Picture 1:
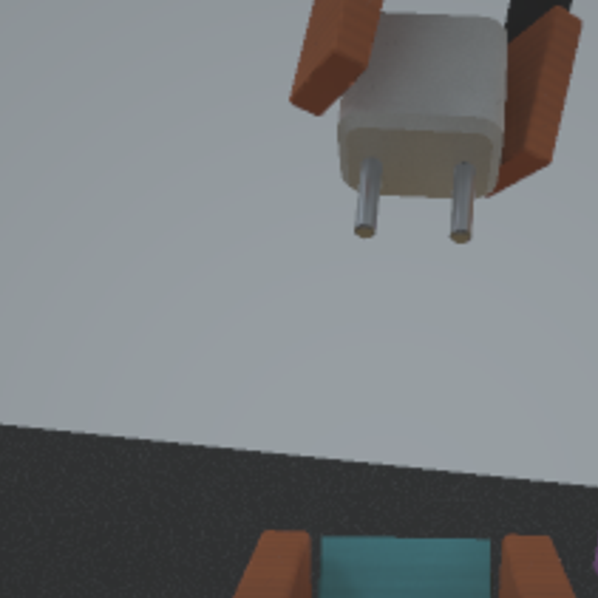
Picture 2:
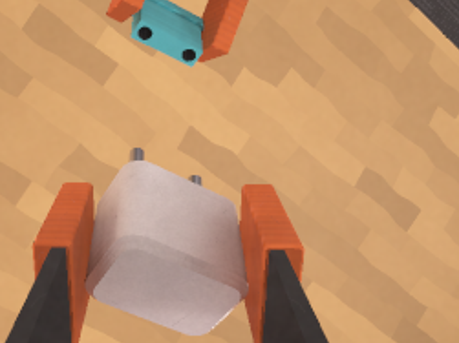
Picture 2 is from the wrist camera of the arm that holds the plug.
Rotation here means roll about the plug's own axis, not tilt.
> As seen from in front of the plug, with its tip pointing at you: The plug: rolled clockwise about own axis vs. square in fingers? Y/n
No
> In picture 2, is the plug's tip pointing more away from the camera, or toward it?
Away
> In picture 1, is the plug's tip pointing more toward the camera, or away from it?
Toward
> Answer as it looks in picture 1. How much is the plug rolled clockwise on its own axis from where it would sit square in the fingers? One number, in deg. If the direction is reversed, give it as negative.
-29.9
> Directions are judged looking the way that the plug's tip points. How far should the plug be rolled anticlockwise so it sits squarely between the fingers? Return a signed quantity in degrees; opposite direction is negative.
29.9
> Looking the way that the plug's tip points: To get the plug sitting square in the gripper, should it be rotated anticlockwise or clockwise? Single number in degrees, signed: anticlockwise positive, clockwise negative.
29.9
